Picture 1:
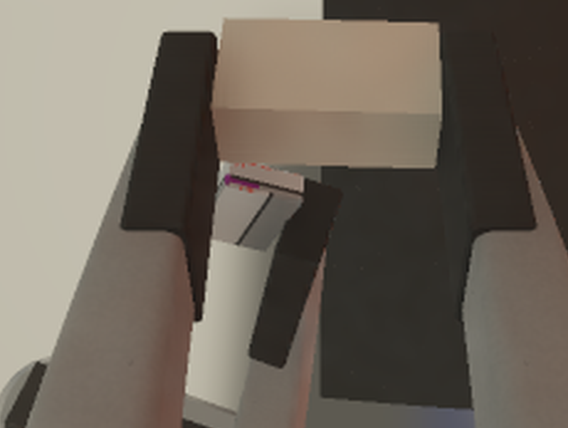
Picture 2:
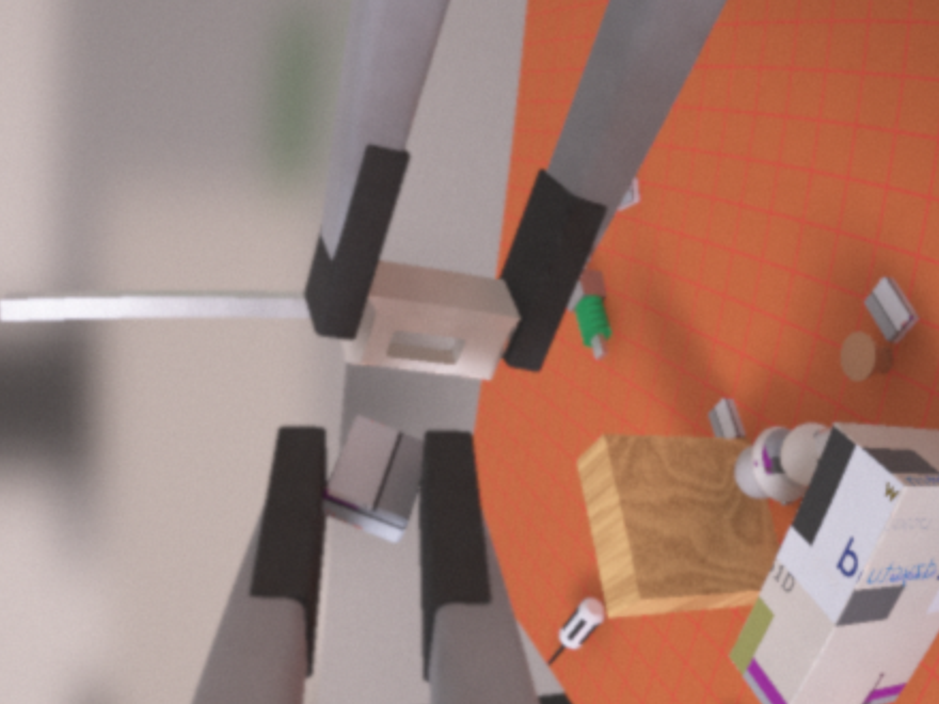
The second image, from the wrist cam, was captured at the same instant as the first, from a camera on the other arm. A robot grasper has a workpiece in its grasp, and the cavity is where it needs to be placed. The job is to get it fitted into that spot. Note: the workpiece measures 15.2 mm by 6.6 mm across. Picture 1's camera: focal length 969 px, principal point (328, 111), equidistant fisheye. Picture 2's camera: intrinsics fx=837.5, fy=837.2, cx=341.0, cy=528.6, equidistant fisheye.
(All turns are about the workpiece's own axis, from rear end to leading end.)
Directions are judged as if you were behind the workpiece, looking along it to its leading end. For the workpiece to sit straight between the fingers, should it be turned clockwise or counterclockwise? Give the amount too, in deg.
15° counterclockwise
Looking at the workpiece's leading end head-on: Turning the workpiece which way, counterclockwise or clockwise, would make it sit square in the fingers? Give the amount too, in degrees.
15° clockwise
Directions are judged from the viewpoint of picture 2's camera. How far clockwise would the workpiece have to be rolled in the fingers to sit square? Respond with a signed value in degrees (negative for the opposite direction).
-15
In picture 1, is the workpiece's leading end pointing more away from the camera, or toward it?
toward
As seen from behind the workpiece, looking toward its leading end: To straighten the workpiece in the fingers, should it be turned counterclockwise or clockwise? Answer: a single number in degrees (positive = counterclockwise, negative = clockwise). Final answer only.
15
